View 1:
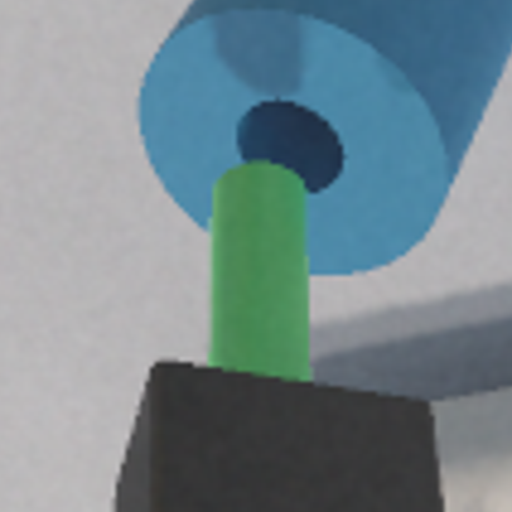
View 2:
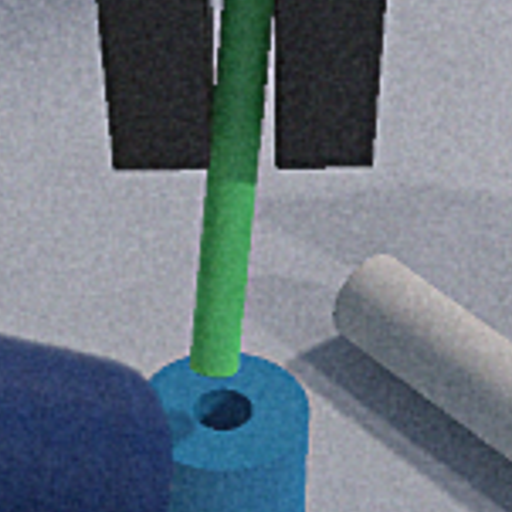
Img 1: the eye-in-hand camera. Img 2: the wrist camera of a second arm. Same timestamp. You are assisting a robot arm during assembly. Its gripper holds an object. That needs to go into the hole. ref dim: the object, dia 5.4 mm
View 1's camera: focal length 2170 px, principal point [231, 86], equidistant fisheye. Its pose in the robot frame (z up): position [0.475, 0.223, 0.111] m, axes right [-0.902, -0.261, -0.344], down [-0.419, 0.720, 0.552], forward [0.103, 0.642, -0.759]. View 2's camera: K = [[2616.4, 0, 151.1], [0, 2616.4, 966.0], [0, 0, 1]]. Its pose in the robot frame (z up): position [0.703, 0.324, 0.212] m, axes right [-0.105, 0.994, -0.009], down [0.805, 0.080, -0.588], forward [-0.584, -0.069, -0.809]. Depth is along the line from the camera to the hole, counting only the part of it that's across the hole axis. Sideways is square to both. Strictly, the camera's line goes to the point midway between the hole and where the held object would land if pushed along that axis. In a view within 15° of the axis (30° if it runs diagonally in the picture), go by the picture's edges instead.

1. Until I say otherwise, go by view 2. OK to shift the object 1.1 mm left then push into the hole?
No. That move goes the wrong way. Tilt the object's tail end 5° left and 21° to the near side, pivoting on its tip. Move the object 1.1 mm right. Then guide it straight in.

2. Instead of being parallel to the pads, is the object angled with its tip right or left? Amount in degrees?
6° left

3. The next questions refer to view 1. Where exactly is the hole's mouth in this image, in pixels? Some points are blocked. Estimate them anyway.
[289, 147]

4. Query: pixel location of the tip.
[259, 191]

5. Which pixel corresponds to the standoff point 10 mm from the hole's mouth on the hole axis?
[231, 251]

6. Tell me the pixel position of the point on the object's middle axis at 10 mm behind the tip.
[259, 328]

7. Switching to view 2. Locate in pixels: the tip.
[213, 369]

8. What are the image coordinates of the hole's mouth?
[222, 409]

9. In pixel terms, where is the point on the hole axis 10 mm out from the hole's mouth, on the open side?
[223, 338]

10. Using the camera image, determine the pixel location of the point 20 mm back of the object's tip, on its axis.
[230, 186]

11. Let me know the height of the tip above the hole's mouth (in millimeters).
5.8

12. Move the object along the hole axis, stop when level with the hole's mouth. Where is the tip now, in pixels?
[212, 410]

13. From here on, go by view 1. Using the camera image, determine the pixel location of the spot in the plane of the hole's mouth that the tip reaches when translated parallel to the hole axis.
[291, 133]
